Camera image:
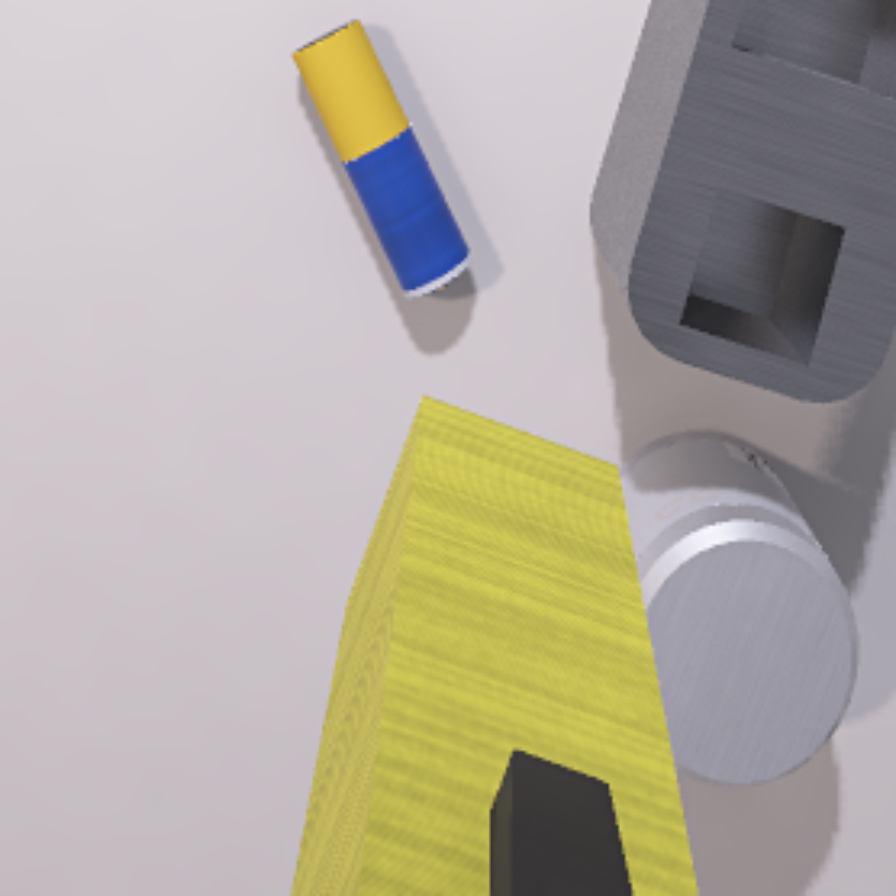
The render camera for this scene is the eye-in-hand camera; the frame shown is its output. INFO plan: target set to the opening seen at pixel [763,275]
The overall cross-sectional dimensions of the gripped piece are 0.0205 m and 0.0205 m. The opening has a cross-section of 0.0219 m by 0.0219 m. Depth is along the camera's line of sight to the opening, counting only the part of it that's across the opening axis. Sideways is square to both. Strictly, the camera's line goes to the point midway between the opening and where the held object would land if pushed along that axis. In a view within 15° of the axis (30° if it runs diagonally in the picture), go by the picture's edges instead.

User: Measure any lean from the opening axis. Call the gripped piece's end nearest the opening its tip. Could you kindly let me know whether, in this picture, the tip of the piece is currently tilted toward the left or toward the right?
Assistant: The tip is tilted toward the right.

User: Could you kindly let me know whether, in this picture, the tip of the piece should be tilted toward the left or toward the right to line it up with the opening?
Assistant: The tip should be tilted toward the left.

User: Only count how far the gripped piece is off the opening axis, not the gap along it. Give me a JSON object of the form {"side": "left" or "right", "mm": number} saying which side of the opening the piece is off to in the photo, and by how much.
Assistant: {"side": "left", "mm": 43.7}

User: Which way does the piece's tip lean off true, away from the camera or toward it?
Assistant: Toward

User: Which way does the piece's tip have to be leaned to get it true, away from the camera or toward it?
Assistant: Away
